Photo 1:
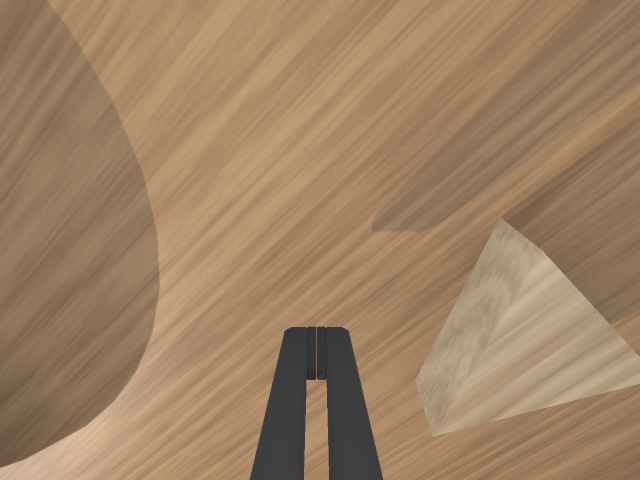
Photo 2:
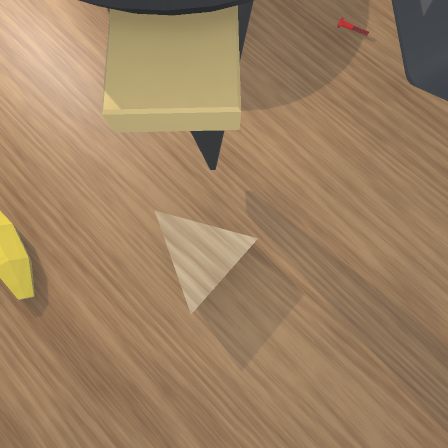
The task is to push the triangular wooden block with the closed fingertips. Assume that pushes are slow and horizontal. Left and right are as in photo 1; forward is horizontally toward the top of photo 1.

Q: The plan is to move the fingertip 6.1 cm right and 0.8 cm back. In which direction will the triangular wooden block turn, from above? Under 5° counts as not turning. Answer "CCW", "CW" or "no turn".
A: no turn

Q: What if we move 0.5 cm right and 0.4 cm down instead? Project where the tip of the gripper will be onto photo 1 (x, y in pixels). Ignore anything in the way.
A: (331, 323)

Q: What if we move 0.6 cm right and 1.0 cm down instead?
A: (334, 311)
